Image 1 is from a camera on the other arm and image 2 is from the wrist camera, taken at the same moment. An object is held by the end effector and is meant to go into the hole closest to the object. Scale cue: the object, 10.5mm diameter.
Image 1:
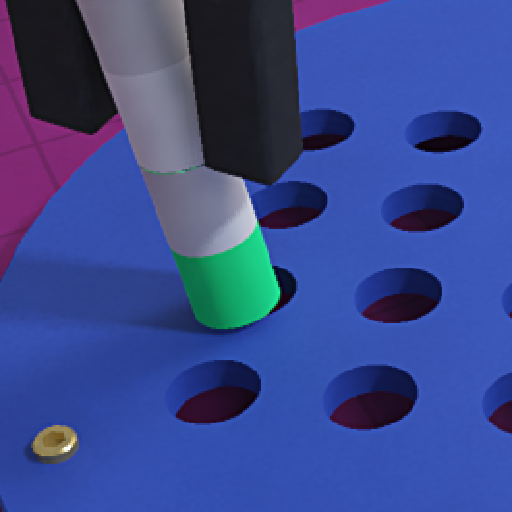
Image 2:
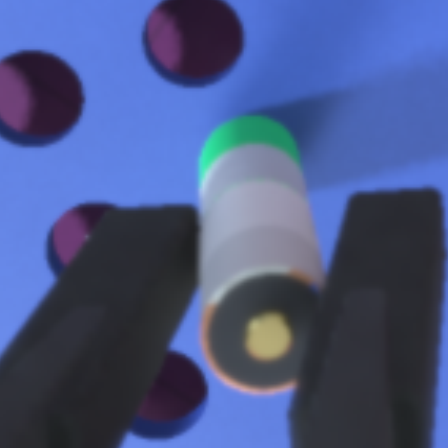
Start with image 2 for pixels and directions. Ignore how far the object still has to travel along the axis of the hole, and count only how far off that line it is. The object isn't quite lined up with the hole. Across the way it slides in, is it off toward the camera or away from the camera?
toward

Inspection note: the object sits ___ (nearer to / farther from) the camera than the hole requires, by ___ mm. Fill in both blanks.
Nearer to, 3.3 mm

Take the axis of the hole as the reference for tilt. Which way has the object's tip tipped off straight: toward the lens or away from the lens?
Away from the lens, by 2°.

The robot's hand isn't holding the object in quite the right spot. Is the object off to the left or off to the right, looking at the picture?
It's off to the left.

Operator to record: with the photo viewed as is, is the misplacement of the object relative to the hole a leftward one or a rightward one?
Leftward

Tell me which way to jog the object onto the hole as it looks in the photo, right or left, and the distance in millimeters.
Right, 1.2 millimeters

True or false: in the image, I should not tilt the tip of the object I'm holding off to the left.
True

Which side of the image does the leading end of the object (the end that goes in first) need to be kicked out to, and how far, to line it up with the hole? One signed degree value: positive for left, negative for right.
-6°
